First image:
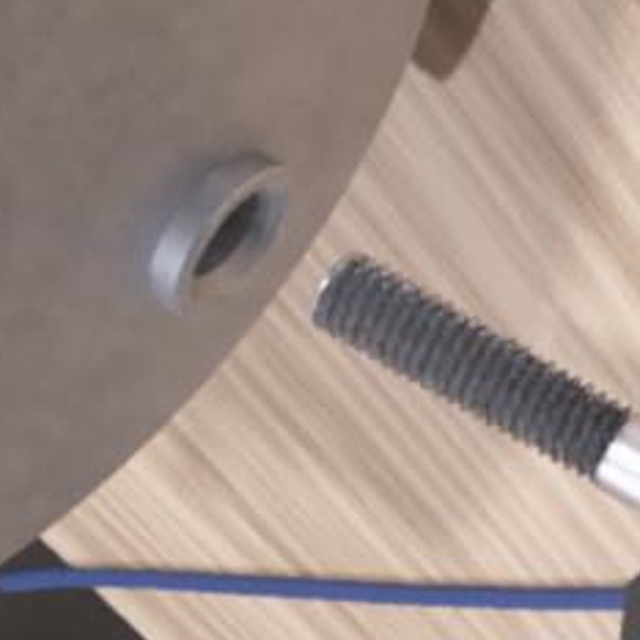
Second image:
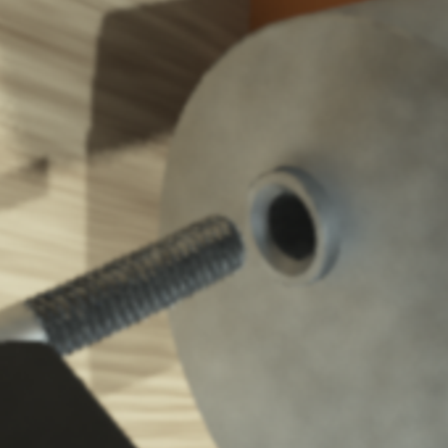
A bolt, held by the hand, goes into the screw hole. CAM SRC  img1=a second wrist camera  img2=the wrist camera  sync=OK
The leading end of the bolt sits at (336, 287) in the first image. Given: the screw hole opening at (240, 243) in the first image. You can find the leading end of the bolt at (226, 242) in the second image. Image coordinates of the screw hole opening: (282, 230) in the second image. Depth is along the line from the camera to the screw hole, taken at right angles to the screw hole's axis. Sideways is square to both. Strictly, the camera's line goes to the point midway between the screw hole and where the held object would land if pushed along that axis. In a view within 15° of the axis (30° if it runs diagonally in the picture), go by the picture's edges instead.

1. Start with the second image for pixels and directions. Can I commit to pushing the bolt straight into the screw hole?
No. Swing the bolt's tail end 4 degrees up in the image and 2 degrees toward the camera, pivoting on its tip. Shift the bolt 1.6 mm down in the image and 1.5 mm toward the camera. Then push it straight in.

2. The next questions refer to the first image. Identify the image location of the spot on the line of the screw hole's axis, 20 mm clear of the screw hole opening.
(404, 345)

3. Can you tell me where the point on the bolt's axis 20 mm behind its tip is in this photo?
(497, 379)

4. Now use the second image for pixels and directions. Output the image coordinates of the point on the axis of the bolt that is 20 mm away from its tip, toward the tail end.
(120, 293)

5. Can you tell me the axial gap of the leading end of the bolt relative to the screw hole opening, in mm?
10.3

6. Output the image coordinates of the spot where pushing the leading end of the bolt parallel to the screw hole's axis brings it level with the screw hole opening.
(273, 223)

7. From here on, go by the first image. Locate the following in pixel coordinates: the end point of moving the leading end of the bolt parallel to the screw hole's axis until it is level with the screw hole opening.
(253, 235)
